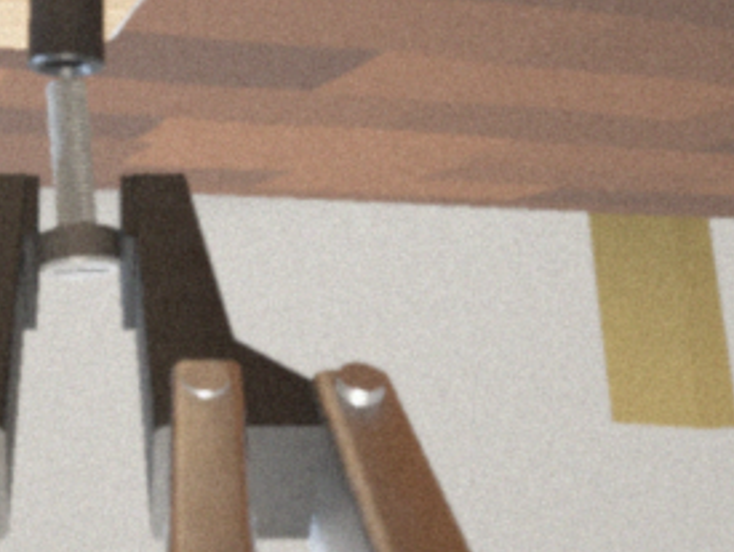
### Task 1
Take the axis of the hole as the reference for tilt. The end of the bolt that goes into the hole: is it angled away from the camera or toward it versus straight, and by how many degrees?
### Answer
Away from the camera, 8°

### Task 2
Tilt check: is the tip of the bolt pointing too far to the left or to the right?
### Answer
left
